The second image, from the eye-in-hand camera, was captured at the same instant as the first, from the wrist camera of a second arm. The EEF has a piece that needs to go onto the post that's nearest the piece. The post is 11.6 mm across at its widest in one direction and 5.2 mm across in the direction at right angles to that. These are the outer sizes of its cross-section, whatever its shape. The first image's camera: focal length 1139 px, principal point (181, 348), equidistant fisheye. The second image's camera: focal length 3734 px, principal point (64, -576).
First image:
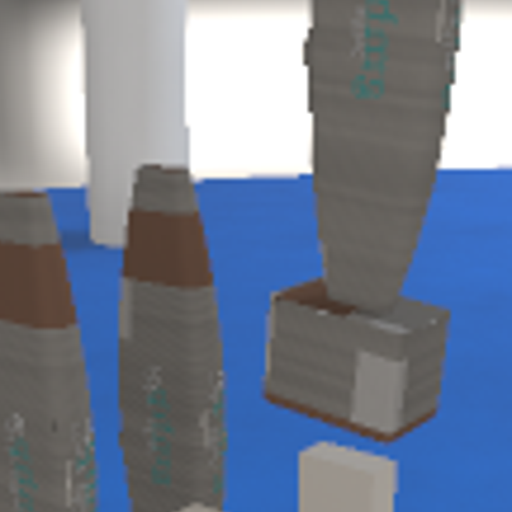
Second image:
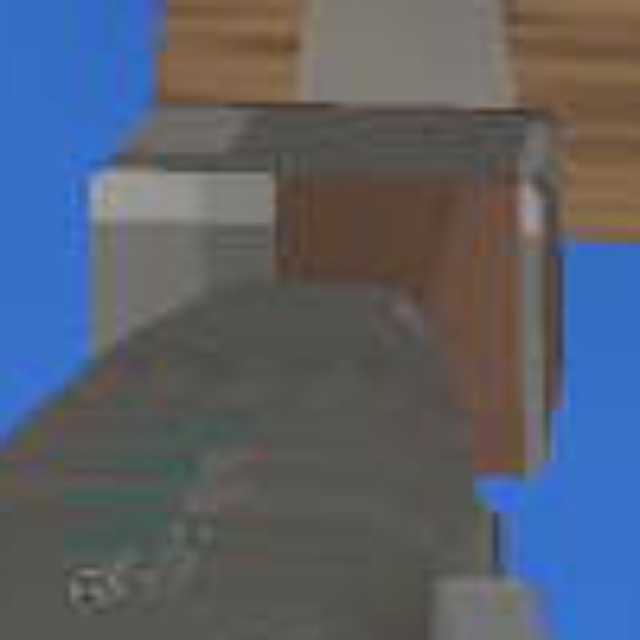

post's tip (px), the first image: (347, 456)
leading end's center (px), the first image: (349, 408)
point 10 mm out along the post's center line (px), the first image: (348, 383)
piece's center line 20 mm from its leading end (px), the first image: (365, 252)
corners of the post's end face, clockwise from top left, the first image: (299, 452), (322, 441), (395, 460), (373, 473)
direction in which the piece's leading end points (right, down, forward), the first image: [-0.04, 0.93, 0.36]
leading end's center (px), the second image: (351, 238)
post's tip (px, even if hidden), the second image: (405, 262)
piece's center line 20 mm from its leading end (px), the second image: (293, 365)
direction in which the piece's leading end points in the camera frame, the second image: [0.19, -0.04, 0.98]
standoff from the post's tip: 8 mm
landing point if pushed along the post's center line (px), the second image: (353, 192)
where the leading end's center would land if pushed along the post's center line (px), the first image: (348, 468)

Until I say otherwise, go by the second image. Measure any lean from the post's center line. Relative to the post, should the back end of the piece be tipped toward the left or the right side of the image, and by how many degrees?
Toward the right side, 6 degrees

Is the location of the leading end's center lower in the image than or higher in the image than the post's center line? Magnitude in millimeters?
3 mm higher

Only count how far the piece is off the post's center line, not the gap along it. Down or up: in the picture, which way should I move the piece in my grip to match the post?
down

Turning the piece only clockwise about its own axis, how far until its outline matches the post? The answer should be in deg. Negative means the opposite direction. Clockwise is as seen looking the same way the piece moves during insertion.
1

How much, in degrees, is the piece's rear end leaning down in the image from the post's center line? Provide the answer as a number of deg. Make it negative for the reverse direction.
0

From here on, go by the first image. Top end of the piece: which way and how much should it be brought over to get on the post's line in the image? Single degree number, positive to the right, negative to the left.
-5°

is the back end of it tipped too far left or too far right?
right
